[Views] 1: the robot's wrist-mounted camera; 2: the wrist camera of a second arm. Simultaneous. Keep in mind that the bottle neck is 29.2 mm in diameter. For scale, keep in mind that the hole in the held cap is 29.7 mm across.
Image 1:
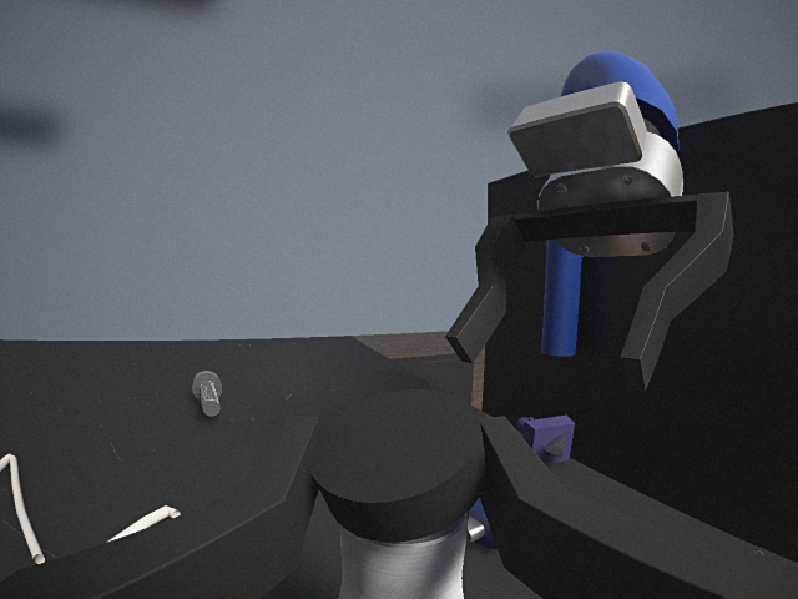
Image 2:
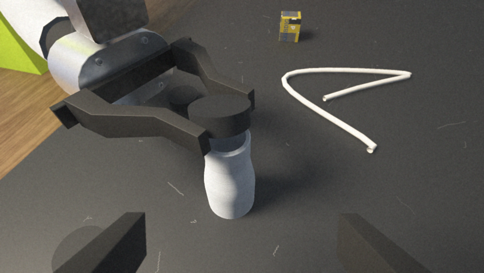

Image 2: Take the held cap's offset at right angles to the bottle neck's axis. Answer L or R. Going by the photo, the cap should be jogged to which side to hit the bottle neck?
R

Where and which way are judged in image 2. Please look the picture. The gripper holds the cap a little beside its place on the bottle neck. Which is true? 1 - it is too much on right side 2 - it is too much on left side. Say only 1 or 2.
2

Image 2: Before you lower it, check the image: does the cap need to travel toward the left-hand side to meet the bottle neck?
No

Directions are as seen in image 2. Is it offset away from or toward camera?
Away

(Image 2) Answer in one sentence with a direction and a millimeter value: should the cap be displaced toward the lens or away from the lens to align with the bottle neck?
It should be displaced 2 mm toward the lens.

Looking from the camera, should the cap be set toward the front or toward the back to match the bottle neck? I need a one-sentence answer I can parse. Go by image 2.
It should be set toward the front.

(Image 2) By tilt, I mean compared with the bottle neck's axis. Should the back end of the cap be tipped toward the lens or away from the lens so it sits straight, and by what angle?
Toward the lens, 20°
